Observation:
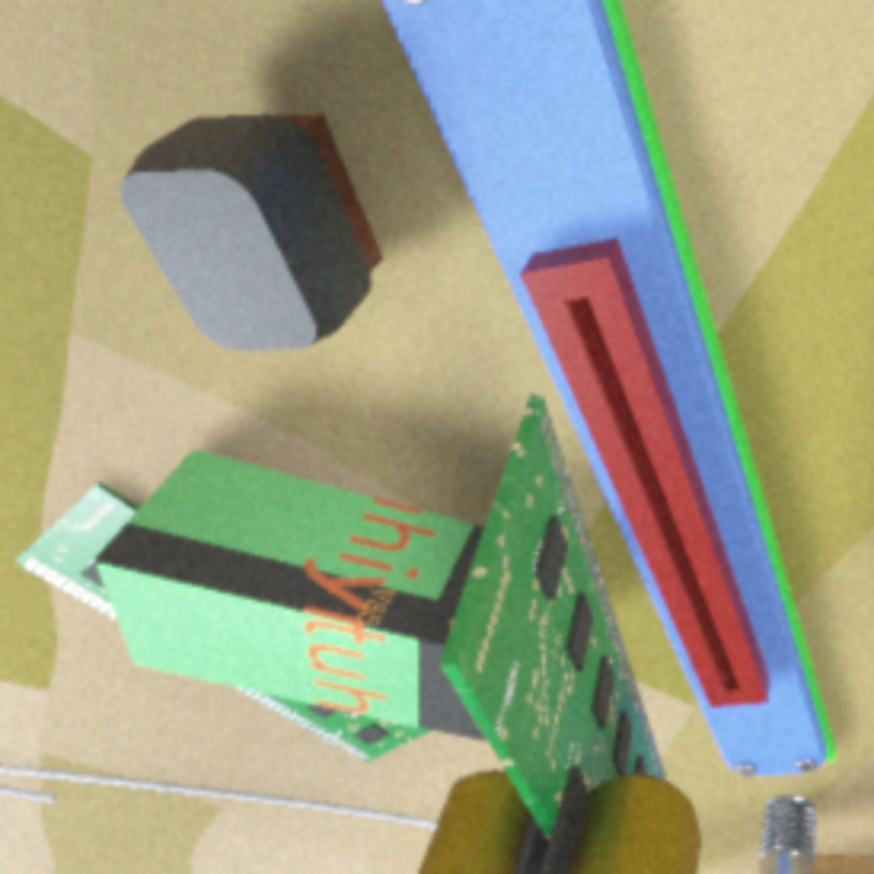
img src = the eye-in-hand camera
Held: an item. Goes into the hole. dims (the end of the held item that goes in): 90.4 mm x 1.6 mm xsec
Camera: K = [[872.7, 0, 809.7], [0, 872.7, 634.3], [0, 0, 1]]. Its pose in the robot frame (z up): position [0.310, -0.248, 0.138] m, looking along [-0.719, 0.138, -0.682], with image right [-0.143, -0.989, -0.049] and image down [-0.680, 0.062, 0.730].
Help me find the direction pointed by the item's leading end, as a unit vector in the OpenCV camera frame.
[0.01, -0.79, 0.61]

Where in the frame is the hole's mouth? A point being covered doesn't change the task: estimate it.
(671, 535)

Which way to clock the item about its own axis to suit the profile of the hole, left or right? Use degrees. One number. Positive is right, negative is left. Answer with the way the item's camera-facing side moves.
-10

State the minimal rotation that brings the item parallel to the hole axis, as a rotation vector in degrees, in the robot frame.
[-1, 5, 0]

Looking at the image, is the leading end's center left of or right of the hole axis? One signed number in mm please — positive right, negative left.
-4.8

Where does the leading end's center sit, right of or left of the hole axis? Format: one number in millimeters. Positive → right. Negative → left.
-4.8

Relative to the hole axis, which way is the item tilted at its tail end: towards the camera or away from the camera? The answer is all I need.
Away

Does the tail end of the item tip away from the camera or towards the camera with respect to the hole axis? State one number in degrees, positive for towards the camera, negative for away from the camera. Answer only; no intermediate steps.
-4

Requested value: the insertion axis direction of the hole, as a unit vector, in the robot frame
[0.00, 0.00, -1.00]

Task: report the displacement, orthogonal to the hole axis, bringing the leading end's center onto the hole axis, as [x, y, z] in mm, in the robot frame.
[-6.5, -2.2, 0.0]

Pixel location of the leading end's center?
(615, 633)

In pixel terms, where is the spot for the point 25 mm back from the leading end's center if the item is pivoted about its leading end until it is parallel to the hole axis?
(579, 765)

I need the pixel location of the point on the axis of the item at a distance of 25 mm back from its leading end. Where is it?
(589, 774)

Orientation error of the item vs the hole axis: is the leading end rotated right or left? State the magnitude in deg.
Left, 4 deg

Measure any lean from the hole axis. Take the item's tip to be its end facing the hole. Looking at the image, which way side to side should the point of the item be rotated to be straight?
Right

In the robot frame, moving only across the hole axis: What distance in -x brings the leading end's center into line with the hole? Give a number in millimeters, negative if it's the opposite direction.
6.5

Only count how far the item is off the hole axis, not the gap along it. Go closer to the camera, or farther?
Farther.

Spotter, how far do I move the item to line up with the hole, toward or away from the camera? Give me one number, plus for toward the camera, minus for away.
-4.8 mm

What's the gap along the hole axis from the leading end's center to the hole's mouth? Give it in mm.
30.8 mm
